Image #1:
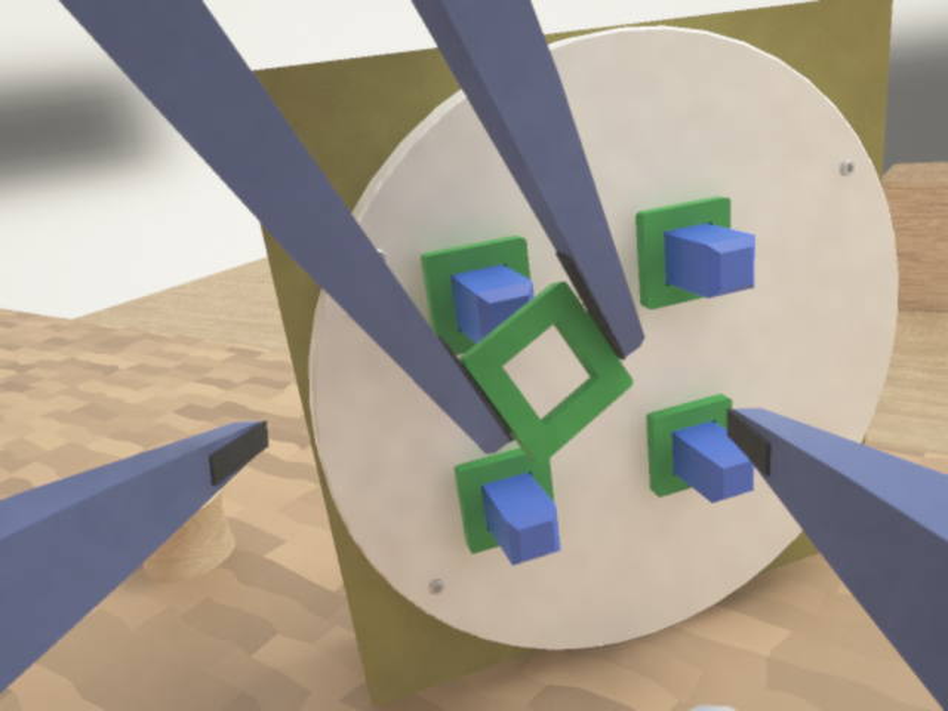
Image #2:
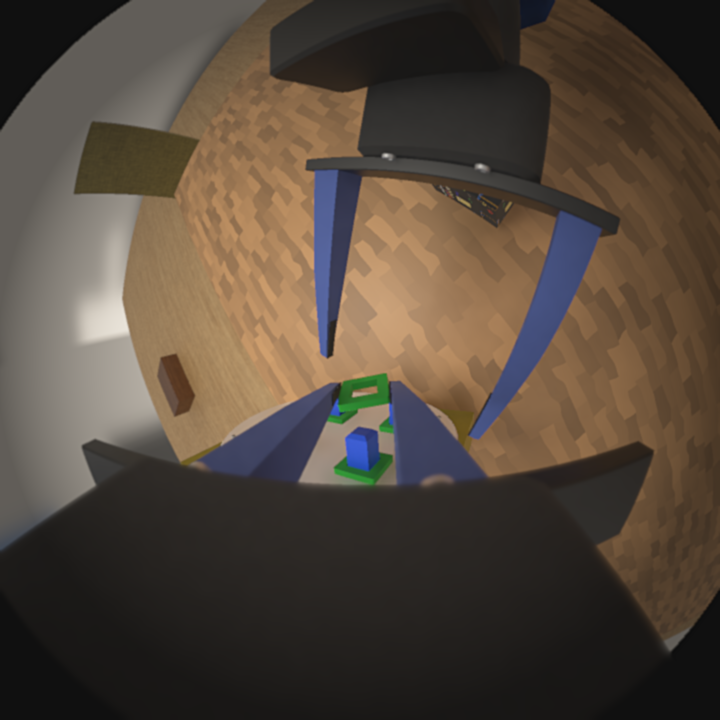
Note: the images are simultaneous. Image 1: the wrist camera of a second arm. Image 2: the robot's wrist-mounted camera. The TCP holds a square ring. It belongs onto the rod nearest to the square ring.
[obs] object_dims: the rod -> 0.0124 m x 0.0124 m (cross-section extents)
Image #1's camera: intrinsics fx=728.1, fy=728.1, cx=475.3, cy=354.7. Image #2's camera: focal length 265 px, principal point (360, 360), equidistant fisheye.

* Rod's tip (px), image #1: (511, 318)
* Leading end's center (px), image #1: (543, 371)
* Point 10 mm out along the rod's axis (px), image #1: (529, 331)
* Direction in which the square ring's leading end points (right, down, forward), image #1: [-0.31, -0.04, 0.95]
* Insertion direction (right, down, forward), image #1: [-0.30, -0.29, 0.91]
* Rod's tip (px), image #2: (361, 431)
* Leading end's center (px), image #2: (365, 395)
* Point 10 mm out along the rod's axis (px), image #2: (359, 412)
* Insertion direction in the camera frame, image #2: [0.08, 0.98, 0.20]
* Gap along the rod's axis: 18 mm
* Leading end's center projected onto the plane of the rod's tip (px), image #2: (367, 426)
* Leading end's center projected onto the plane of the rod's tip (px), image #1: (510, 344)
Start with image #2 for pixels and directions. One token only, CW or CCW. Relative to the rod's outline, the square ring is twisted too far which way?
CCW
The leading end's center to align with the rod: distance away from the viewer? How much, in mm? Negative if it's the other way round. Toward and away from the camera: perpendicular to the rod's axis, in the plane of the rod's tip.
-4
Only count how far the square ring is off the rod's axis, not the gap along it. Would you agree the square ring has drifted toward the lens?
No
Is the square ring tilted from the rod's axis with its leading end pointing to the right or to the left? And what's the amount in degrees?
Right, 10°
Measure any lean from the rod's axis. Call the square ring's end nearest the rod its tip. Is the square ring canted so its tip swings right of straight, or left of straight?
Right
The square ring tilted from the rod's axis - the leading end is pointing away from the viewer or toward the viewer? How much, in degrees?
Away, 11°
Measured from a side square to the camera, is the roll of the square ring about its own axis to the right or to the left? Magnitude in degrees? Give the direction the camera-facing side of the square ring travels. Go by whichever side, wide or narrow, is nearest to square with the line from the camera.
Left, 10°
